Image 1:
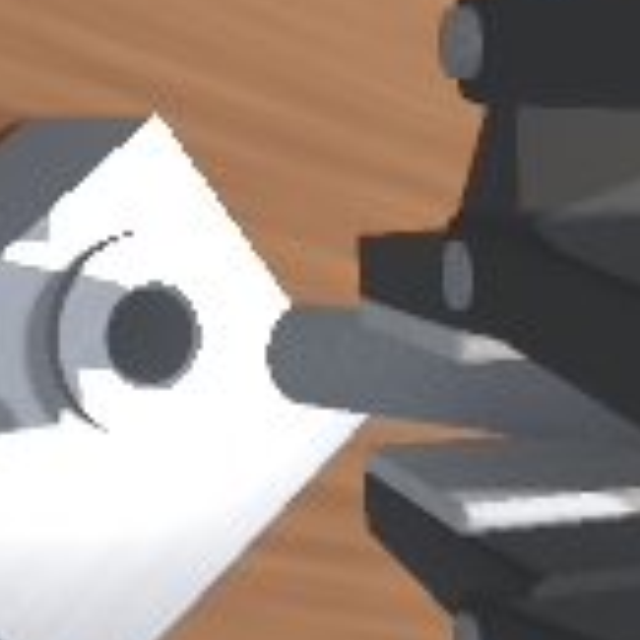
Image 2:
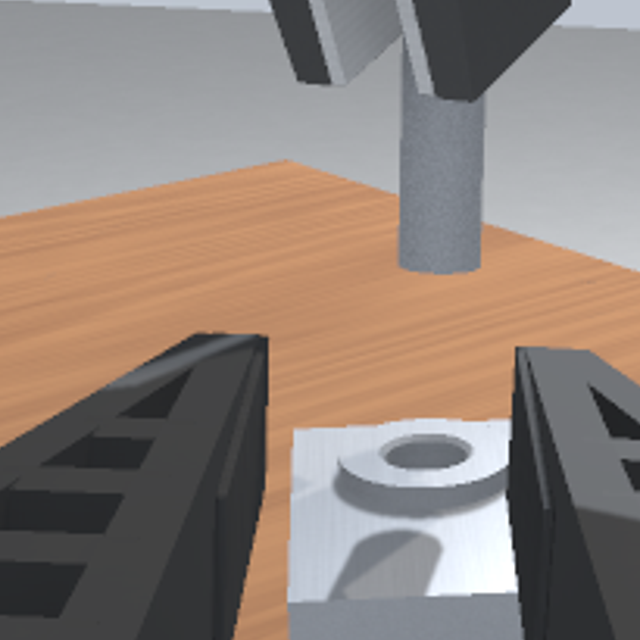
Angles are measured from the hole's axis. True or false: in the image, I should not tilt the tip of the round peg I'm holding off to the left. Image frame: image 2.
True

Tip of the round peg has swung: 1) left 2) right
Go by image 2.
1

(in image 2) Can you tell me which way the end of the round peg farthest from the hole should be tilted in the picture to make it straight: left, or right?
Left

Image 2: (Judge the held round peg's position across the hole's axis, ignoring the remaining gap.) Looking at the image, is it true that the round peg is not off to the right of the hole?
No

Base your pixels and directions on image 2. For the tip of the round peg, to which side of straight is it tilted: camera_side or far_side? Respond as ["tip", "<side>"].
["tip", "camera_side"]

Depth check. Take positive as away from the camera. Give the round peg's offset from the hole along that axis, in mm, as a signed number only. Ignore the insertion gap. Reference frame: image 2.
+4.0
